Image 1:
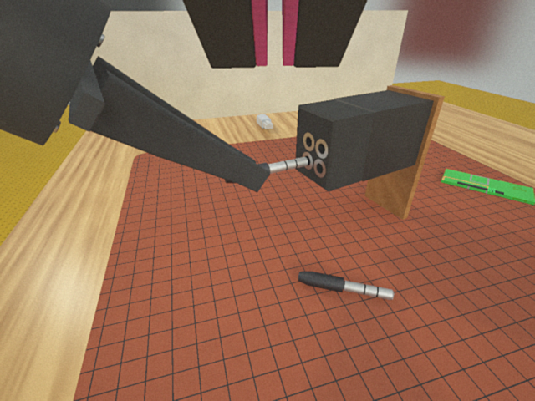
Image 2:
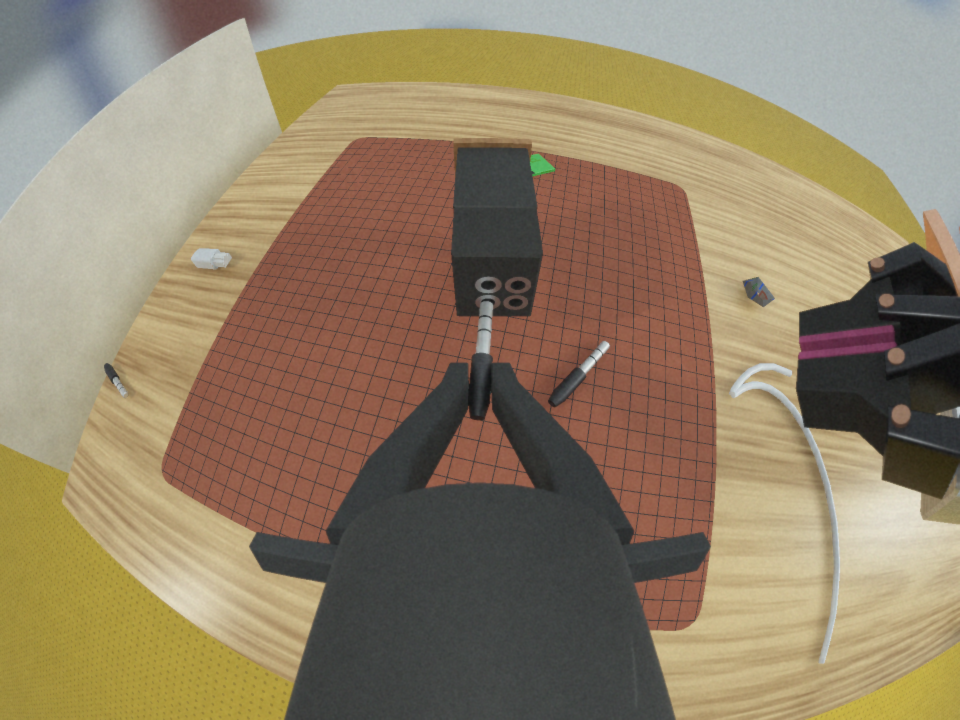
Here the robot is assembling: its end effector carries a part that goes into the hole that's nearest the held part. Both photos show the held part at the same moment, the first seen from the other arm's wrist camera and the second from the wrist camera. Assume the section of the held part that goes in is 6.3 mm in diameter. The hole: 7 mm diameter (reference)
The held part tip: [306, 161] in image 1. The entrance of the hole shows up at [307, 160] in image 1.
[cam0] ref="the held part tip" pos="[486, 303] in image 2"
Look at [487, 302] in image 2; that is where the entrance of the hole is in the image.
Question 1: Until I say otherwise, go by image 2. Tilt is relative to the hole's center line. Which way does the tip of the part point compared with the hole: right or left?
Right
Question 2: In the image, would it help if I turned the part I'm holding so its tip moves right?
No
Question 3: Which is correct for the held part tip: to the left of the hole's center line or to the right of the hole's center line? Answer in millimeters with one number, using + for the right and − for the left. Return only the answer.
-0.6
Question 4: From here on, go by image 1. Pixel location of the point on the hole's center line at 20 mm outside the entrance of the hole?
[282, 167]
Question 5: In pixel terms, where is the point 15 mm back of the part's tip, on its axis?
[287, 165]
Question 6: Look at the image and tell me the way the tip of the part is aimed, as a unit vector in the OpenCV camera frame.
[0.91, -0.23, 0.35]
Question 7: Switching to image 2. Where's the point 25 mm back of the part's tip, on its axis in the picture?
[483, 348]
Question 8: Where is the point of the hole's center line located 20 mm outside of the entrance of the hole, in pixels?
[488, 337]
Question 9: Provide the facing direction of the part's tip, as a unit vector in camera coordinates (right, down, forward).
[0.07, -0.89, 0.46]
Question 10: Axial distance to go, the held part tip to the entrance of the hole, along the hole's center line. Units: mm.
0.3 mm
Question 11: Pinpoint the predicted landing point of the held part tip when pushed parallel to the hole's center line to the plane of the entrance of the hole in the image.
[486, 303]
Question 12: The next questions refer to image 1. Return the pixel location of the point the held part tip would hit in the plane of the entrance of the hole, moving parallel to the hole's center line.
[306, 161]
